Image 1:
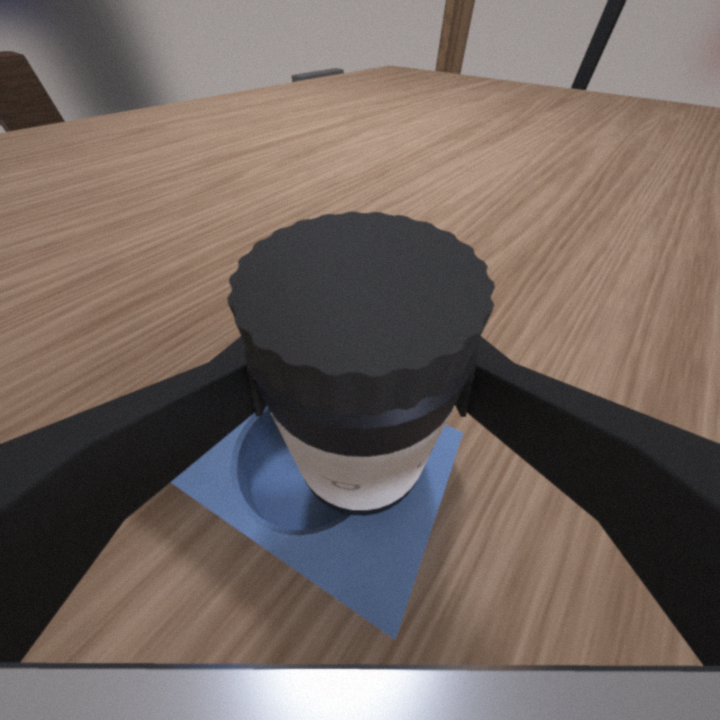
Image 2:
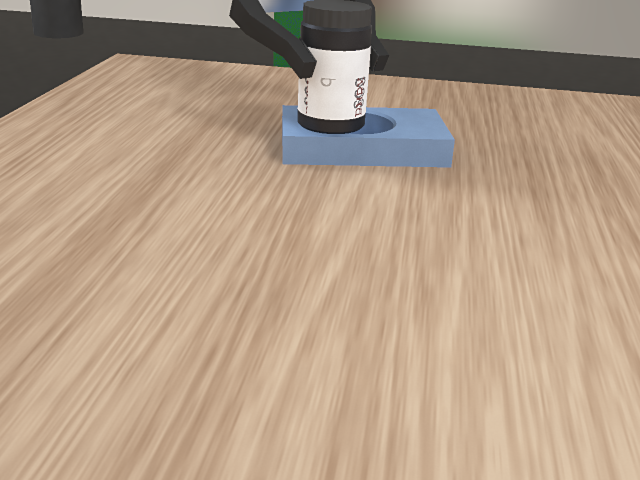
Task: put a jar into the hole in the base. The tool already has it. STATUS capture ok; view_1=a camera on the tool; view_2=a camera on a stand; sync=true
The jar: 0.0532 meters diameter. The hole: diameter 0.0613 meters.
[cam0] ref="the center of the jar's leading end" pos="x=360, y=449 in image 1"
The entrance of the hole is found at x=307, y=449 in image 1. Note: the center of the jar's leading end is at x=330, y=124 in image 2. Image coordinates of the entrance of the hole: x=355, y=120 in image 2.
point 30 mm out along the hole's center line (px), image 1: x=296, y=417
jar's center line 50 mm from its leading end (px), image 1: x=360, y=386
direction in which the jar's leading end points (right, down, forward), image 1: [0.00, 0.62, 0.78]
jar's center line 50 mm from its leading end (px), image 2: x=334, y=60
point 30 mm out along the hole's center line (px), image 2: x=358, y=84
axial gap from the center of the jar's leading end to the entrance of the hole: 0 mm
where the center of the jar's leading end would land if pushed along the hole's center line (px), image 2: x=330, y=124
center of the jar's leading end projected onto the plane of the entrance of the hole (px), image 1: x=360, y=449
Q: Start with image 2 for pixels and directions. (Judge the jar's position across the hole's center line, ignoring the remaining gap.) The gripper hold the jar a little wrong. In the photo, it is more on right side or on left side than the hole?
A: Left side
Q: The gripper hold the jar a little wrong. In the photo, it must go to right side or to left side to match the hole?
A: Right side
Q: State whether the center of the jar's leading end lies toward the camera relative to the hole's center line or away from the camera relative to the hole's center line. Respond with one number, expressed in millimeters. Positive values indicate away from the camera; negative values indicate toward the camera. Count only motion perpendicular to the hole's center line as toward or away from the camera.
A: -13
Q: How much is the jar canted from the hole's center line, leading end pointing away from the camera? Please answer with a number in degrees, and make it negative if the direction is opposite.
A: -0.5
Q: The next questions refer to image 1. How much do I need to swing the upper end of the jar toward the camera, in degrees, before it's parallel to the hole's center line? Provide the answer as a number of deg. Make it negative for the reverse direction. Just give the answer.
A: -0.1
